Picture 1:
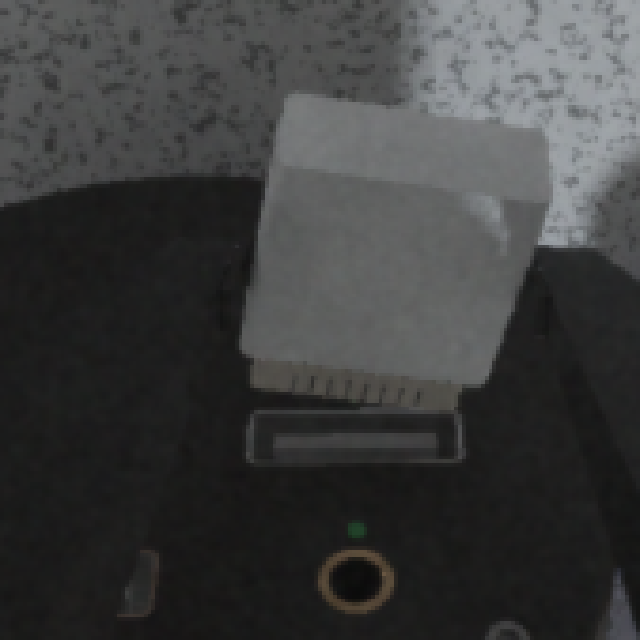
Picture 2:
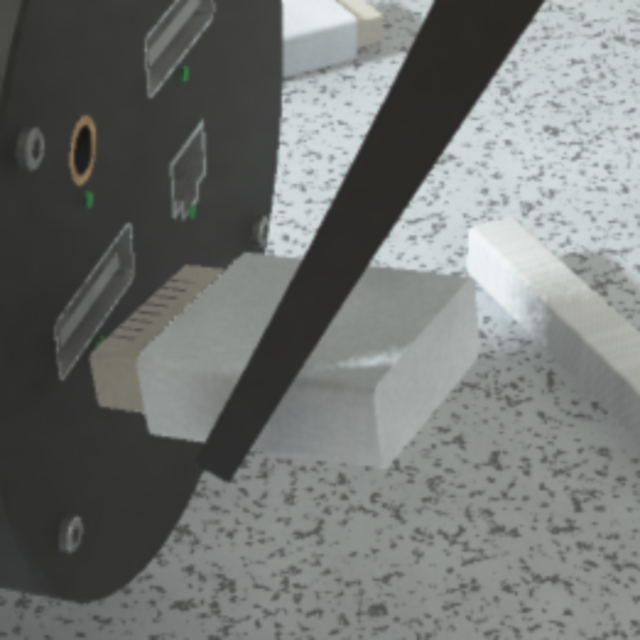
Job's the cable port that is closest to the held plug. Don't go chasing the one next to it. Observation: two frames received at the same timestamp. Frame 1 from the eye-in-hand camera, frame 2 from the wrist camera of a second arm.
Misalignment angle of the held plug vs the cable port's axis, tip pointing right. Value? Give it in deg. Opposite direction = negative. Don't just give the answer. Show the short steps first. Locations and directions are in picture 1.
Tip at (354, 375)
30 mm back along its center line: (399, 214)
If it were straight, that would be at (355, 186)
The difference has a component of 43.2 px right
At about 8.92 px/mm, that's 43.2 / 8.92 = 4.8 mm
Its back end leans asin(4.8 / 30) = 9° that way, so its tip points left
=> -9
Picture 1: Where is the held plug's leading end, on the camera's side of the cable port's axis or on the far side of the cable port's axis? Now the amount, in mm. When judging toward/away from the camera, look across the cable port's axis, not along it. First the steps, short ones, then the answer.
Picture 1: tip at (354, 375), cable port at (355, 436)
Picture 2: tip at (143, 333), cable port at (95, 299)
Let g be the gap along the axis, d the offset away from picture 1's camera, and s the offset to the right in picture 1
s ≈ -0.2 mm
In picture 1 it looks 7.4 mm out along the axis: 0.67 g + 0.74 d = 7.4
In picture 2 it looks 3.5 mm across the axis (down is positive): 0.83 d + 0.55 s = 3.5
Solving: g = 6.2 mm, d = 4.3 mm
=> 4.3 mm to the far side
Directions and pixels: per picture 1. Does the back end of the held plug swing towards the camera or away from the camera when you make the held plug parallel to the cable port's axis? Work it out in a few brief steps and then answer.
Tip at (354, 375)
30 mm back along its center line: (399, 214)
If it were straight, that would be at (355, 186)
The difference has a component of 22.4 px towards the camera
At about 5.52 px/mm, that's 22.4 / 5.52 = 4.1 mm
Its back end leans asin(4.1 / 30) = 8° that way, so its tip points away from the camera
=> away
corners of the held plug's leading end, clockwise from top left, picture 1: (256, 337), (453, 364), (454, 414), (249, 388)
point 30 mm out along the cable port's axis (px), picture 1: (356, 253)
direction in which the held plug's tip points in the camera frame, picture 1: [-0.19, 0.73, 0.66]
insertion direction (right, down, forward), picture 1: [-0.03, 0.83, 0.56]
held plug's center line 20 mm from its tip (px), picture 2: (279, 351)
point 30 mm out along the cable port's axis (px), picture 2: (318, 332)
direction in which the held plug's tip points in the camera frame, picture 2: [-0.85, -0.16, 0.49]
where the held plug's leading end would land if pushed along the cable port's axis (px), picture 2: (98, 327)
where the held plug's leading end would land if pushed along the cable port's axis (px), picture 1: (354, 410)
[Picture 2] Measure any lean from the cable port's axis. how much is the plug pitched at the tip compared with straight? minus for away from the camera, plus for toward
-12°
